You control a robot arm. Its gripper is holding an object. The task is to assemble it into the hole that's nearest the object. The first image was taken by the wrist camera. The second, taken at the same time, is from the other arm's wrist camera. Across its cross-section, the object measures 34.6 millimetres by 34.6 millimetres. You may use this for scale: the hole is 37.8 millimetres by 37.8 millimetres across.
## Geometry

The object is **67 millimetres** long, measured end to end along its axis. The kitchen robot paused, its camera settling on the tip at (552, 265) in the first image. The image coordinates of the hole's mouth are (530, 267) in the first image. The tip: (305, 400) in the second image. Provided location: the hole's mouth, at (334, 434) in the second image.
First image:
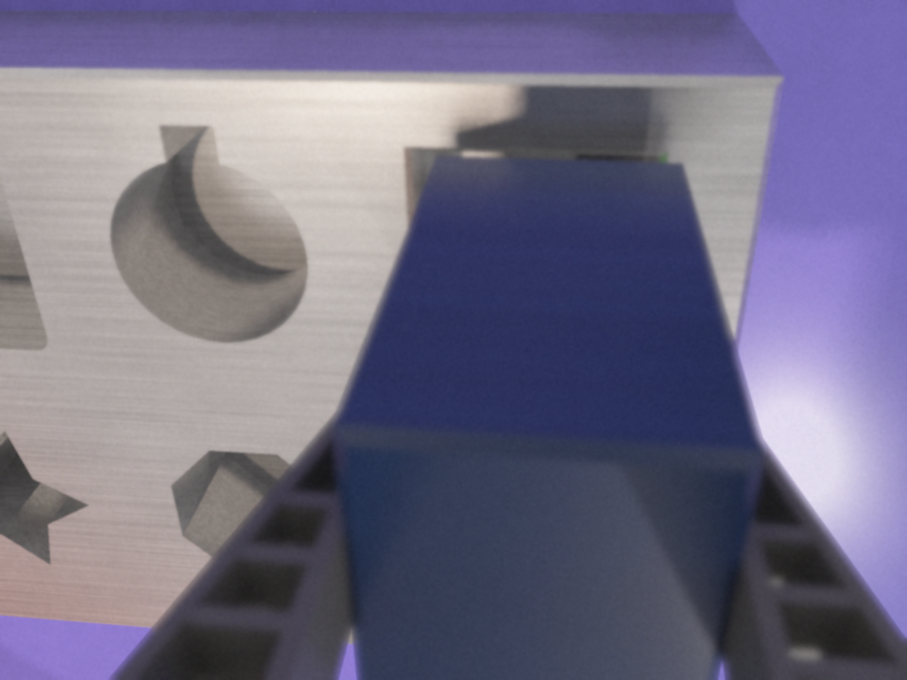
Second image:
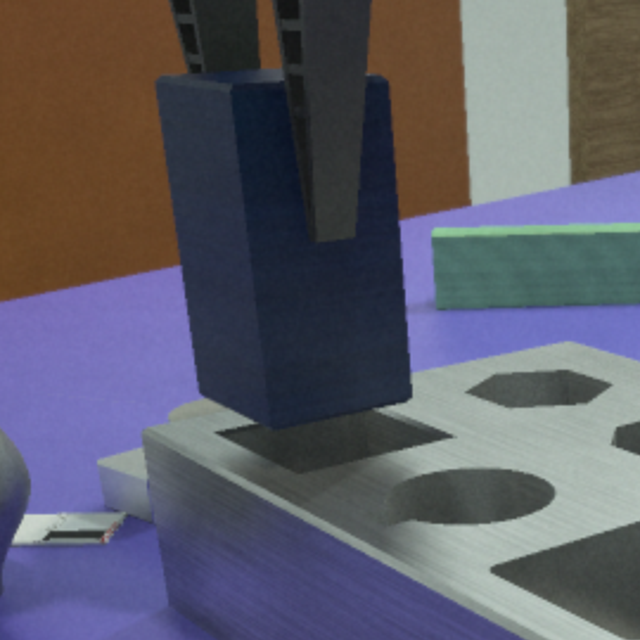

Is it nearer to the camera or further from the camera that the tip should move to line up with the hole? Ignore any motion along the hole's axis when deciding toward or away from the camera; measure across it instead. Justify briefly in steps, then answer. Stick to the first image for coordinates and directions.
The first image: tip at (552, 265), hole at (530, 267)
The second image: tip at (305, 400), hole at (334, 434)
Let g be the gap along the axis, d the offset away from the first image's camera, and s the offset to the right in the first image
s ≈ 3.4 mm
In the first image it looks -0.5 mm out along the axis: 0.45 g + 0.89 d - 0.02 s = -0.5
In the second image it looks 7.8 mm out along the axis: 0.96 g + 0.13 d + 0.26 s = 7.8
Solving: g = 7.8 mm, d = -4.4 mm
Answer: Further
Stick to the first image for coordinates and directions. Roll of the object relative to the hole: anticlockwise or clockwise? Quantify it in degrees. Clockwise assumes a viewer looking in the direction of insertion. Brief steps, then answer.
Across its tip, its midline runs from (447, 261) to (660, 270)
Matched to the hole, that would run from (447, 262) to (660, 269)
So it's rolled about 1° clockwise
Answer: 1° clockwise
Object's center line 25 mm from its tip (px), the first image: (548, 352)
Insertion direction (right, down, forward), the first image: [0.12, -0.51, 0.85]
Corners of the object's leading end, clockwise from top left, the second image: (207, 398), (333, 374), (405, 402), (274, 430)
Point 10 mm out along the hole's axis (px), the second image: (329, 390)
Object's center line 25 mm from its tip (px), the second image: (293, 286)
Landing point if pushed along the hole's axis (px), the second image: (309, 434)
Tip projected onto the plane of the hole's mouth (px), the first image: (553, 244)
